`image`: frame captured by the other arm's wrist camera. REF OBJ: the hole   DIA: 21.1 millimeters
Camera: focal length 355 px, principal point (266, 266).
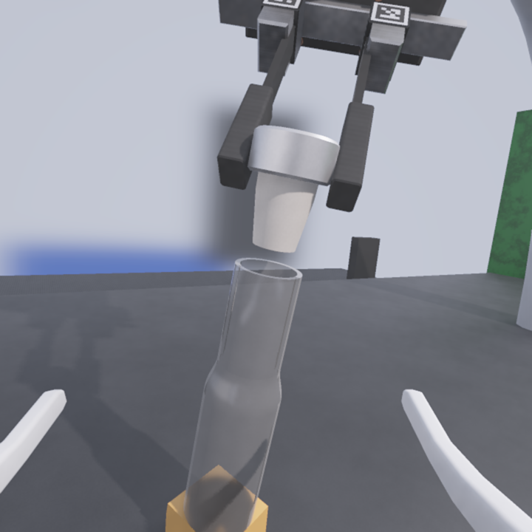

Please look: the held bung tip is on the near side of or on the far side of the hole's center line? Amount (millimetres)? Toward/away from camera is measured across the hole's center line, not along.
0.0 mm
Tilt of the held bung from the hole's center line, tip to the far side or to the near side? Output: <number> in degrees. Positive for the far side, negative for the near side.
0
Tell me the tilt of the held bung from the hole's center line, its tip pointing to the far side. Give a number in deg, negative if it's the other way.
0
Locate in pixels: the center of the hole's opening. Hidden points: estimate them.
(268, 267)
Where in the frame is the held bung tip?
(273, 246)
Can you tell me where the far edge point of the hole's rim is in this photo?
(270, 261)
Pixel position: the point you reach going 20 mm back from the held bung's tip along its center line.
(286, 189)
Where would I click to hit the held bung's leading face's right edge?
(295, 250)
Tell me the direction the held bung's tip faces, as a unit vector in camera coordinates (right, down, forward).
[-0.20, 0.95, 0.24]
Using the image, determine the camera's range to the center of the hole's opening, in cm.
12.8 cm
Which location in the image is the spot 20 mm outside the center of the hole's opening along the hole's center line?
(280, 213)
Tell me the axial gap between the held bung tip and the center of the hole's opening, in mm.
8.1
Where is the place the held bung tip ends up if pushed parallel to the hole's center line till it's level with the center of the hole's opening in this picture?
(269, 268)
